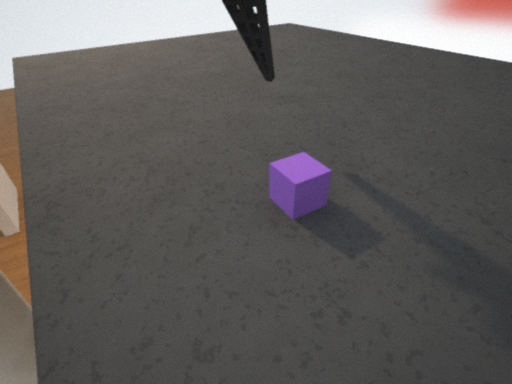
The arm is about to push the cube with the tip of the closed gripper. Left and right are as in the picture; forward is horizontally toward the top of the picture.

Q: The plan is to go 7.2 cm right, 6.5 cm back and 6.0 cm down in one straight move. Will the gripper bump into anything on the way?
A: No.
